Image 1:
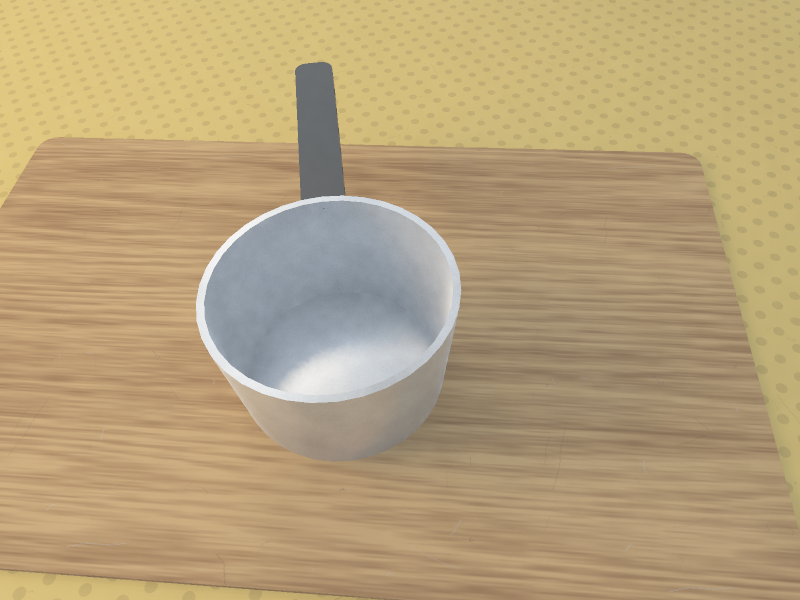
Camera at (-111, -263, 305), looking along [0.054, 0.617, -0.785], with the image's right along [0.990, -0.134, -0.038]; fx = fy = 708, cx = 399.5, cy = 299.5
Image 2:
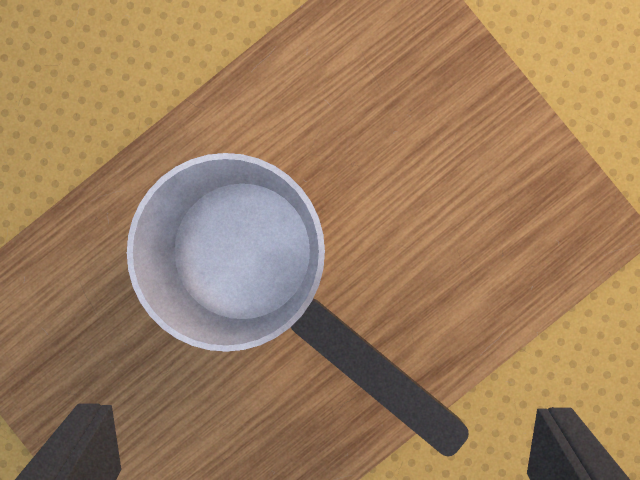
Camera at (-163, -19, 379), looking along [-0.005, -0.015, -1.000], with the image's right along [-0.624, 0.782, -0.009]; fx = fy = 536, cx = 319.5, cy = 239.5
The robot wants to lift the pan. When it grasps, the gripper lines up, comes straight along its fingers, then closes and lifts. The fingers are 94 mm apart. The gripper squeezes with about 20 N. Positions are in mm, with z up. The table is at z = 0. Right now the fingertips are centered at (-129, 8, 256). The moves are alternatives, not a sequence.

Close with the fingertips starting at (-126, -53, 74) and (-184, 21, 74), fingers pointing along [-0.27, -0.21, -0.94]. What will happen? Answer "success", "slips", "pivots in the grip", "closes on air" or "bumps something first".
closes on air

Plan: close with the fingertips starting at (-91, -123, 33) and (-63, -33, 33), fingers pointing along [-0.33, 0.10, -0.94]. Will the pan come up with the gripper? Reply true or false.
false

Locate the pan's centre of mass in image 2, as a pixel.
(246, 259)

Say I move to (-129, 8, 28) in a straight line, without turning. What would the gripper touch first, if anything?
The pan

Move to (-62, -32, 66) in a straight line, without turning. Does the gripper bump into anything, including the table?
No
